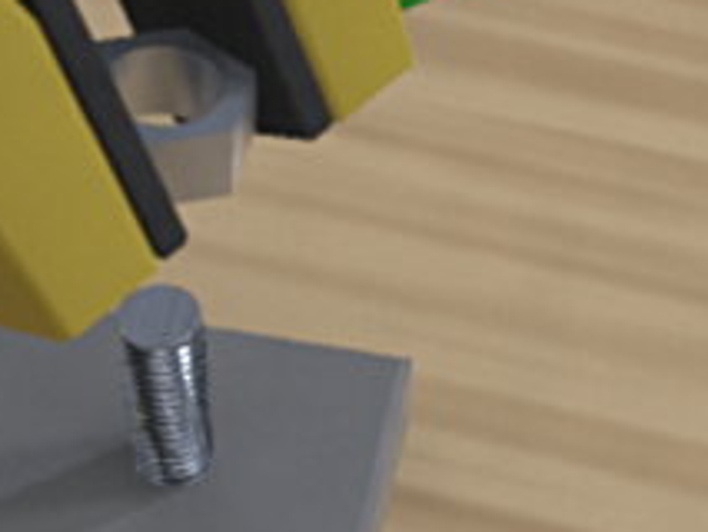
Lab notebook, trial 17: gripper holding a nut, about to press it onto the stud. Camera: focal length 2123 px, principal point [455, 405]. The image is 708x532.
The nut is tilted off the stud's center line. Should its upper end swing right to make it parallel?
no

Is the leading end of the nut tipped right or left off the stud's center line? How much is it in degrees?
5° left

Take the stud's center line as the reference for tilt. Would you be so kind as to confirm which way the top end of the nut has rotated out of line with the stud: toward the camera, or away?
Away

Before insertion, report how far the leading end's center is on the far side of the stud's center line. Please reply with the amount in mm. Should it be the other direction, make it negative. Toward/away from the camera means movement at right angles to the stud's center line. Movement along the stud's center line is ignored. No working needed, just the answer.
-4.4

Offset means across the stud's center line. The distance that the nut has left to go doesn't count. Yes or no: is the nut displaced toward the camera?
Yes

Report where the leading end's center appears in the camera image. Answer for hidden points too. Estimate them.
[163, 152]

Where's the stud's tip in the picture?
[159, 314]

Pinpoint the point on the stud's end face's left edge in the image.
[115, 318]

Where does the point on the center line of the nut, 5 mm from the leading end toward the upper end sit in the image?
[163, 86]

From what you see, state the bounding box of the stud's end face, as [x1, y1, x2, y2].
[115, 282, 202, 347]

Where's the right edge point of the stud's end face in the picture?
[202, 310]

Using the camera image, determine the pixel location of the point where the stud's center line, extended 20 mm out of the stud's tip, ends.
[134, 100]

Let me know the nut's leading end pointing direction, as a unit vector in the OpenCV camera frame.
[-0.11, 0.67, 0.73]

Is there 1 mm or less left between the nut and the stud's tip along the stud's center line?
no

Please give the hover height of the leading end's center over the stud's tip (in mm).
19.8

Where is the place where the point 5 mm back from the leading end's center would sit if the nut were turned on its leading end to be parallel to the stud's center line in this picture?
[156, 91]

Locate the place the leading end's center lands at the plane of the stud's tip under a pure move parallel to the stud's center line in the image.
[184, 363]

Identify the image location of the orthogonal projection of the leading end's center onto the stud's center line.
[135, 102]
